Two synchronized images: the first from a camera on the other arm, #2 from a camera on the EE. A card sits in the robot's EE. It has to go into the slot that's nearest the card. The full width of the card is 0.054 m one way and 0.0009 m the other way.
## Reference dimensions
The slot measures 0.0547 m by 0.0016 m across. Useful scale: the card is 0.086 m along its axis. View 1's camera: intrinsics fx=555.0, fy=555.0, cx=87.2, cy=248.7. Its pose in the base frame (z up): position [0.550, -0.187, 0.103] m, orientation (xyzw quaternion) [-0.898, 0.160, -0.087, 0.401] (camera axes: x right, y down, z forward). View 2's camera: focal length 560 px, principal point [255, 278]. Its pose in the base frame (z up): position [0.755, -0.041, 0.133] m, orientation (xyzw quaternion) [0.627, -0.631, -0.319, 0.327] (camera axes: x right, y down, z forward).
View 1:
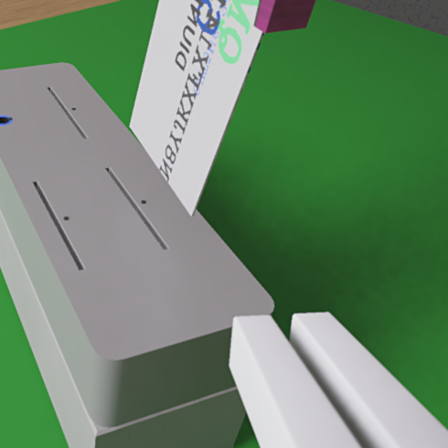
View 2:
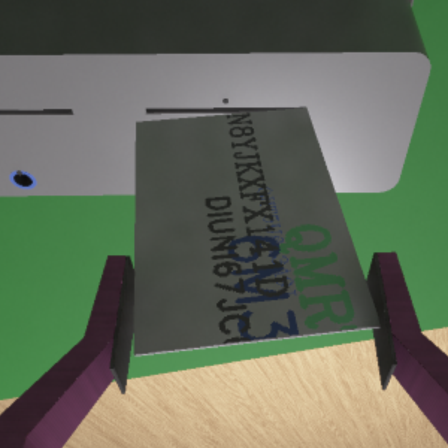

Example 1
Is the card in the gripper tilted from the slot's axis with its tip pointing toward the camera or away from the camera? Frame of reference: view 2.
Away
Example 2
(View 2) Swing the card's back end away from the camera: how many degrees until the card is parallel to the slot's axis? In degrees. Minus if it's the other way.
5
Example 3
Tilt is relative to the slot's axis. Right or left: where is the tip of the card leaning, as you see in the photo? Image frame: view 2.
left
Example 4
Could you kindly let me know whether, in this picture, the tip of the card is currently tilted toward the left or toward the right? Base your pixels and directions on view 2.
The tip is tilted toward the left.
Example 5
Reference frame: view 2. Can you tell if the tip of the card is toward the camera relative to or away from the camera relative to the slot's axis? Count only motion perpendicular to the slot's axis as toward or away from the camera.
Toward
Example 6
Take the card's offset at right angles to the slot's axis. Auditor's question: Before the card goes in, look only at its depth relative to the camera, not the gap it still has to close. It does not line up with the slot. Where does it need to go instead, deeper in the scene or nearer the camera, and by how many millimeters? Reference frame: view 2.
Deeper in the scene, 9 mm
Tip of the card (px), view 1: [158, 168]
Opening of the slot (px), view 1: [134, 204]
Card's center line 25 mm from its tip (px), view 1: [176, 110]
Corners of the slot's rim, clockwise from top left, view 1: [106, 168], [109, 167], [167, 246], [163, 247]
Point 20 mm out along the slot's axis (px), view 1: [138, 160]
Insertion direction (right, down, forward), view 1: [-0.03, 0.75, 0.66]
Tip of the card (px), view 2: [222, 115]
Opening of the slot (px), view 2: [226, 110]
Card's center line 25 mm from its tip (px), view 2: [230, 165]
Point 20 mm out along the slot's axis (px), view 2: [225, 149]
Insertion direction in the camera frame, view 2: [-0.01, -0.81, 0.58]
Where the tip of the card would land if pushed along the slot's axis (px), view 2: [223, 87]
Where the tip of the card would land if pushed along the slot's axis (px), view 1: [154, 199]
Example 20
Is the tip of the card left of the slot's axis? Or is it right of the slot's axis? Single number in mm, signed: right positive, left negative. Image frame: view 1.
8
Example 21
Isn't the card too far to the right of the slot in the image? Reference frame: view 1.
Yes
